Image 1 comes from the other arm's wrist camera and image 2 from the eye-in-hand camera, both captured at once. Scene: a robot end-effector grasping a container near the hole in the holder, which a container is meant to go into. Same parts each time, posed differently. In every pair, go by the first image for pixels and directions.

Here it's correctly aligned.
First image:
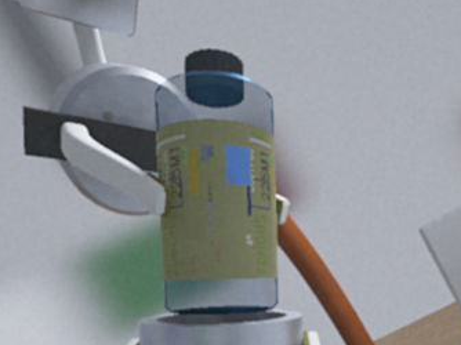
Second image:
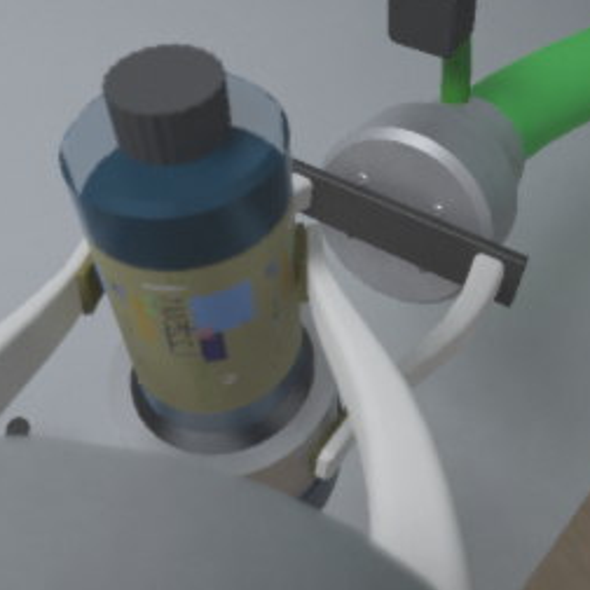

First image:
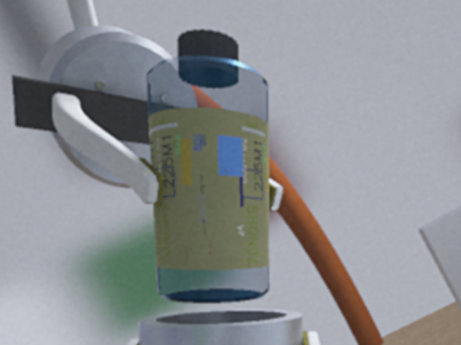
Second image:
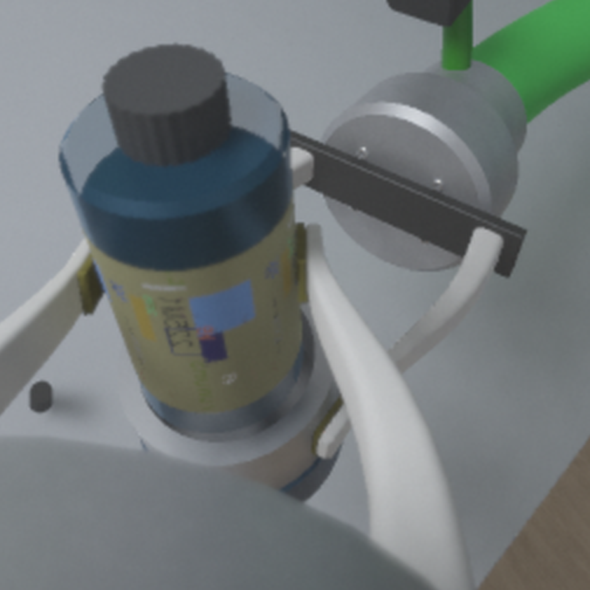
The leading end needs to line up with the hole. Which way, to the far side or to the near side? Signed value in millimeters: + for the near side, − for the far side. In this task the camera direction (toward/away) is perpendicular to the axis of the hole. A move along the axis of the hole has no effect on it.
5.4
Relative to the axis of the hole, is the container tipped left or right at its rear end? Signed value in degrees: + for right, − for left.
1
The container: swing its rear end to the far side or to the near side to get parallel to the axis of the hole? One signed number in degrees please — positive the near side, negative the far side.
-6
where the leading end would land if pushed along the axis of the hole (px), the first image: (215, 315)

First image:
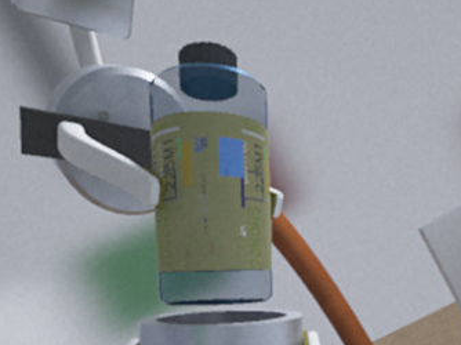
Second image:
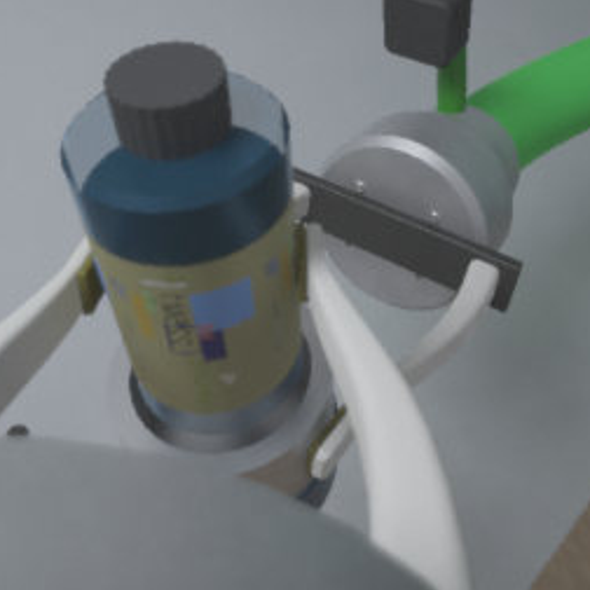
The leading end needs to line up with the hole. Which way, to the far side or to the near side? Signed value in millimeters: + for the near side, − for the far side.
1.7
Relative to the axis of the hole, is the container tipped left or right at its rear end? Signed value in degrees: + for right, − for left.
0
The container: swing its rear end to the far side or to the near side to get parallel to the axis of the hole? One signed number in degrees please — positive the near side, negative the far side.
0
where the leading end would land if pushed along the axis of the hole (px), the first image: (218, 316)

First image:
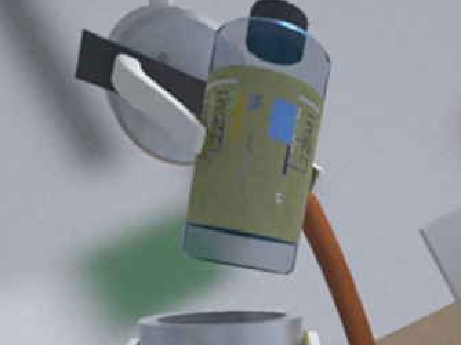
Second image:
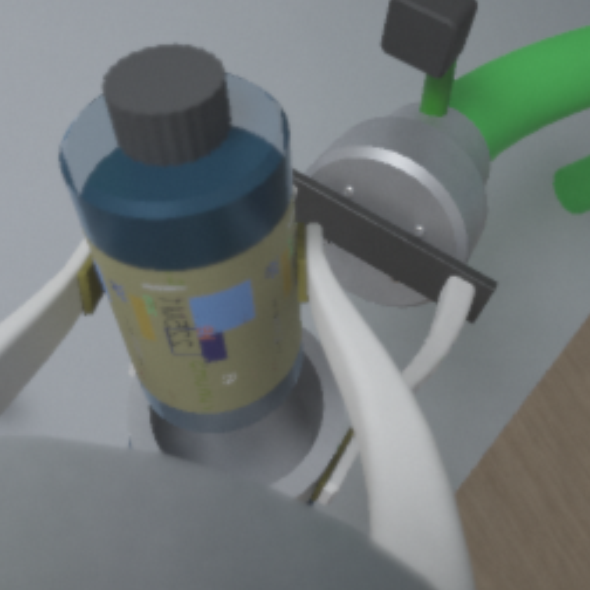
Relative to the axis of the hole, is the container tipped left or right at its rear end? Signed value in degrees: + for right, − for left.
11
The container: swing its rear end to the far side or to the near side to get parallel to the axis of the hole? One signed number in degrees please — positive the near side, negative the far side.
-3
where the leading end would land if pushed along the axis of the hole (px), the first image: (239, 315)

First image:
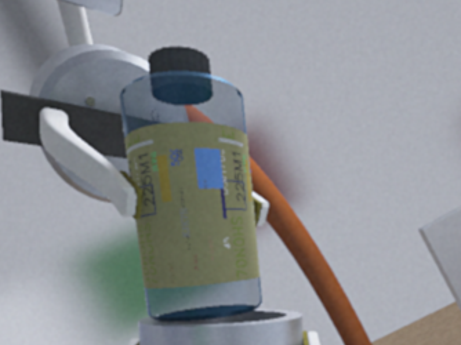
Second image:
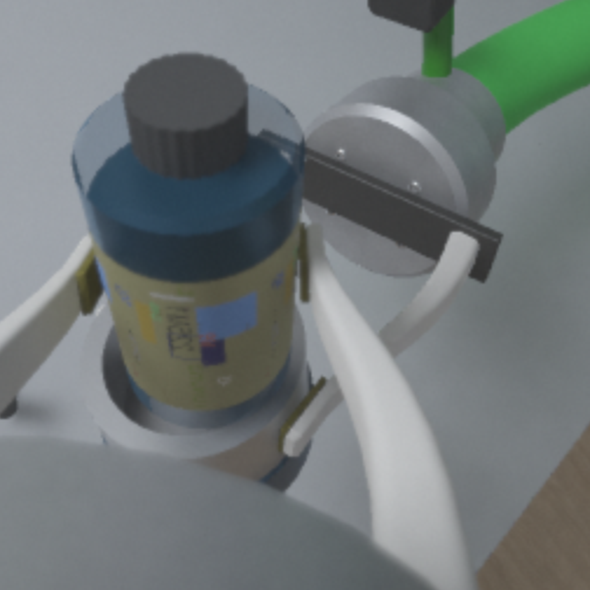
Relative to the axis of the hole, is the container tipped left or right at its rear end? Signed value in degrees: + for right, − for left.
-4
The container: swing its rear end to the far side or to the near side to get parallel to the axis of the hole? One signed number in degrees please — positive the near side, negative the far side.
-2
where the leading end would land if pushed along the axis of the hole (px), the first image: (207, 316)
